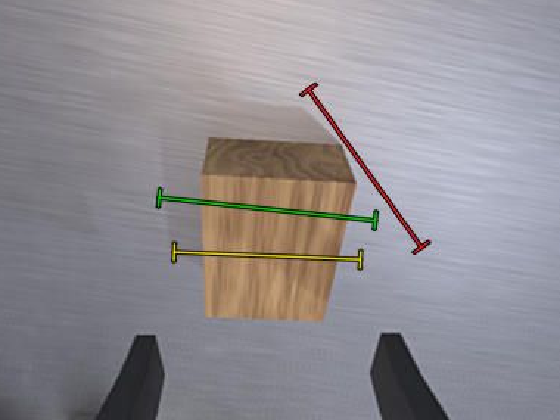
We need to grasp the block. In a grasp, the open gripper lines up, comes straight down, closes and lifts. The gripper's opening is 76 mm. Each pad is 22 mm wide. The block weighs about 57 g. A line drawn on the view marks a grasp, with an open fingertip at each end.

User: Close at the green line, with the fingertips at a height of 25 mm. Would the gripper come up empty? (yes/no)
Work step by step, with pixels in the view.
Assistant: Open fingertips: (159, 197) and (375, 220)
Way in: clear.
The fingers overlap it by 5 mm from their tips.
Width at the pads: 50 mm
Once gripped, the pads press on it head-on.
Weight: about 57 g
Center of mass: (269, 235), 18 mm horizontally from the middle of where it's gripped
The pads can hold that.
Answer: no
